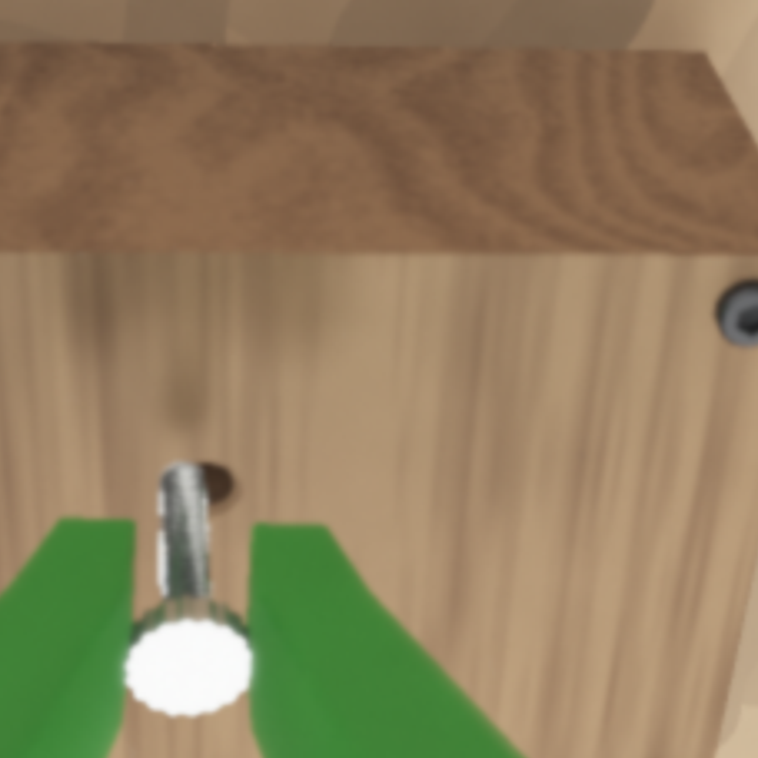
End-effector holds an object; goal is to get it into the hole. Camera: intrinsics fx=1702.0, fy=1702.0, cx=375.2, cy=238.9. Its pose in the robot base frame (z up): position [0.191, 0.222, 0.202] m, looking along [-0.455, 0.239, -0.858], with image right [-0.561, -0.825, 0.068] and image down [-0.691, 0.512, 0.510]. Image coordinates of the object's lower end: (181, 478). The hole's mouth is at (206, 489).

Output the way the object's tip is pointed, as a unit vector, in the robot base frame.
[0.03, 0.04, -1.00]
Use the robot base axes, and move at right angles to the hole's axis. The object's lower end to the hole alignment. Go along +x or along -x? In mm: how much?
5.2 mm -x
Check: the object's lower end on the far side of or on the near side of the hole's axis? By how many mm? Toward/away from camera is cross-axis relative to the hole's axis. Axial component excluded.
4.8 mm to the near side
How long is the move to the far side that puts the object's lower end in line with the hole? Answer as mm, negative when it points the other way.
4.8
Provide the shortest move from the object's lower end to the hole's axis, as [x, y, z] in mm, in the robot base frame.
[-5.2, 1.3, 0.0]
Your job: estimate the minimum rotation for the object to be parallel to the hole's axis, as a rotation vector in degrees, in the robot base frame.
[-2, 2, 0]
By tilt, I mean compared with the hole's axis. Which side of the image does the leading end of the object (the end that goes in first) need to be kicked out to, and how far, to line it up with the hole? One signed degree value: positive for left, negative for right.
-3°
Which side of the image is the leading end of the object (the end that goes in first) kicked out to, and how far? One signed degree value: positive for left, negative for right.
3°
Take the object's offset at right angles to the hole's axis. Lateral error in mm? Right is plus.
-2.3 mm
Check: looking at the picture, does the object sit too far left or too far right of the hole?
Too far left
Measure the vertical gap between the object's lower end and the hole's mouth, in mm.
4.6
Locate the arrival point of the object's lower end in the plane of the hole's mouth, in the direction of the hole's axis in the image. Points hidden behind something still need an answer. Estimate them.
(183, 446)
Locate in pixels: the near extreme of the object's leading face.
(182, 460)
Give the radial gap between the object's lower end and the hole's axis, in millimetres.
5.3
